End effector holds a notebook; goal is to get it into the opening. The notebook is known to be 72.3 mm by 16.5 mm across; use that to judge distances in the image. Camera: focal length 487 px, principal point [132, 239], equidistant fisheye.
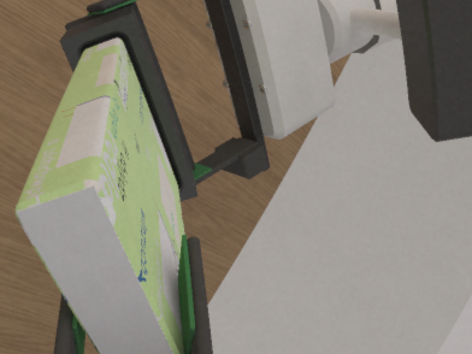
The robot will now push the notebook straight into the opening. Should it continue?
Yes. It's lined up and straight, so guide it straight in.

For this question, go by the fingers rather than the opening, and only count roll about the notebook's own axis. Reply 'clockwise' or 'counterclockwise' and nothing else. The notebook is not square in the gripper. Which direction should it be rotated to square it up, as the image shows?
clockwise

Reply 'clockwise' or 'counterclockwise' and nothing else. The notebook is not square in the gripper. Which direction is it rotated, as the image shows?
counterclockwise

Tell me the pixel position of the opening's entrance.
[133, 122]

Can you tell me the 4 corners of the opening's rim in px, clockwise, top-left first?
[77, 48], [123, 31], [183, 190], [142, 203]

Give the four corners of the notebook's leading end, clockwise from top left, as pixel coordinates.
[83, 50], [118, 37], [177, 189], [146, 198]

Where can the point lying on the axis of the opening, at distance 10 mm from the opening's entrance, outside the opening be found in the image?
[133, 132]

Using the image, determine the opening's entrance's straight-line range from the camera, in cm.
20.2 cm

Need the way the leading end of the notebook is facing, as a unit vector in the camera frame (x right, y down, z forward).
[0.01, -0.57, 0.82]

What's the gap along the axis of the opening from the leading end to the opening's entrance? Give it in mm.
0 mm

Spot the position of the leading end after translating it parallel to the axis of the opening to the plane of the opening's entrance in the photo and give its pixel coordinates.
[133, 123]
